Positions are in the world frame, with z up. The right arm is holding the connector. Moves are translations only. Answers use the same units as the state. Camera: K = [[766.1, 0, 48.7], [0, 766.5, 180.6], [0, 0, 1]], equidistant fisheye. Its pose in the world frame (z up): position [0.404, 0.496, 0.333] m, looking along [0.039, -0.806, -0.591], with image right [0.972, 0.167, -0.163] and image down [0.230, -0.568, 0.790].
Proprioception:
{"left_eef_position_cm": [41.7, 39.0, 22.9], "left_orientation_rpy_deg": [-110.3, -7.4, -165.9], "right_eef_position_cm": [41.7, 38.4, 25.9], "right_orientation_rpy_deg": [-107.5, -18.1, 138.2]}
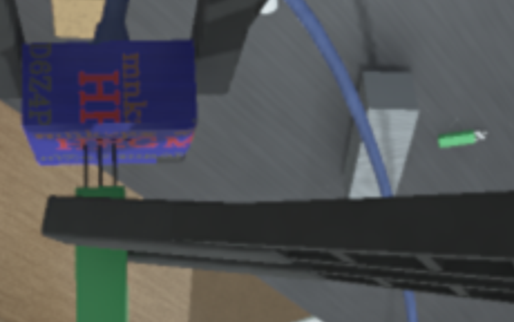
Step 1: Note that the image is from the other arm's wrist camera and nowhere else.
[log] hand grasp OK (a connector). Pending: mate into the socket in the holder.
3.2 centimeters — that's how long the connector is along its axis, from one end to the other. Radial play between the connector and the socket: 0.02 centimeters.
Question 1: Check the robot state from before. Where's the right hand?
[41.7, 38.4, 25.9]
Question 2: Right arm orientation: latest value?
[-107.5, -18.1, 138.2]
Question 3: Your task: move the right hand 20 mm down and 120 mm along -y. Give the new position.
[41.7, 26.4, 23.9]
